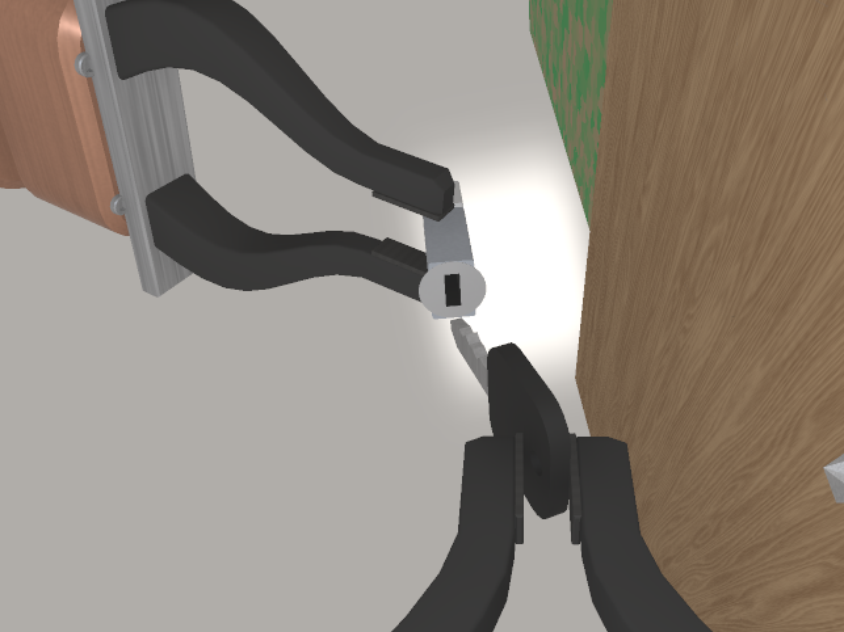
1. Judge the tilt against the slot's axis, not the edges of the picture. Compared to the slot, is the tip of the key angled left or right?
Left.

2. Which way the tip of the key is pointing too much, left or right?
It points too much to the left.

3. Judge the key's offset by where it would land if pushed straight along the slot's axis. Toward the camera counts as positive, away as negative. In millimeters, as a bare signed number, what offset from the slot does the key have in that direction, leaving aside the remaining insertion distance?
-4.0

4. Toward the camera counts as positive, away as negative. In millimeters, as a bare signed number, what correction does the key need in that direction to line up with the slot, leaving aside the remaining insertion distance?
4.0
